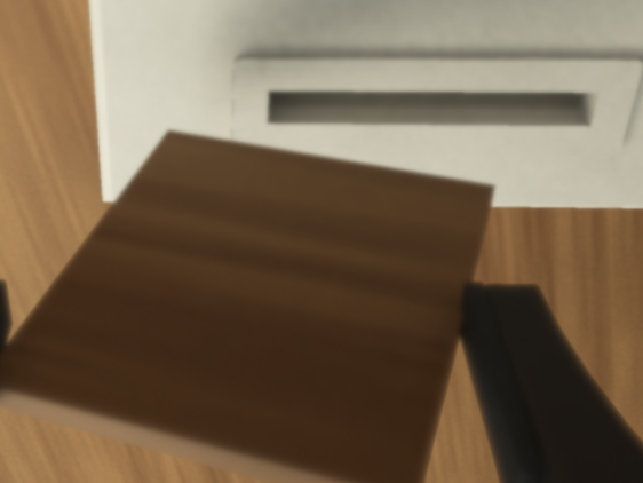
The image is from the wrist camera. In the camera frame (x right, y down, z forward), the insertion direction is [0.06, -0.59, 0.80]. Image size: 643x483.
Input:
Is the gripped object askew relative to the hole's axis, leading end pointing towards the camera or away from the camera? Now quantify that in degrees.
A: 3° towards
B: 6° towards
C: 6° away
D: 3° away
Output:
C
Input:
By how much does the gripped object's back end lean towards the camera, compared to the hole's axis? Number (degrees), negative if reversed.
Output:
6
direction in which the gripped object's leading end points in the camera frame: [0.38, -0.55, 0.75]
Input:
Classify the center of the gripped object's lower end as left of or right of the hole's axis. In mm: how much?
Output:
left, 14.2 mm
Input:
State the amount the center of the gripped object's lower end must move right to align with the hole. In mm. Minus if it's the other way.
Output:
14.2
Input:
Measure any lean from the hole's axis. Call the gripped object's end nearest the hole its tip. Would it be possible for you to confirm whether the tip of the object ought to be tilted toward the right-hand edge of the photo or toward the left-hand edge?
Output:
It ought to be tilted toward the left-hand edge.
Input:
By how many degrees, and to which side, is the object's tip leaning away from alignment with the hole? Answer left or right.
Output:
18 degrees, right
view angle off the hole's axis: 32°
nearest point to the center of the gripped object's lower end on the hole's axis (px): (447, 168)
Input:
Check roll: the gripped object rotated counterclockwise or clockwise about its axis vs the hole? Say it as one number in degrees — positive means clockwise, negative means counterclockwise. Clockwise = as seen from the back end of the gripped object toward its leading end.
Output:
-1
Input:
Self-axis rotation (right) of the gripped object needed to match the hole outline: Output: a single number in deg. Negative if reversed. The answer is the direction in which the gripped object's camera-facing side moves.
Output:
1
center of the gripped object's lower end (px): (322, 165)
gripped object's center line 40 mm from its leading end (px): (213, 385)
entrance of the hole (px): (429, 108)
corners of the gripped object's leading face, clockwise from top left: (168, 128), (495, 184), (491, 204), (169, 147)
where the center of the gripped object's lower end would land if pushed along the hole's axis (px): (315, 106)
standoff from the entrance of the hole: 14.1 mm
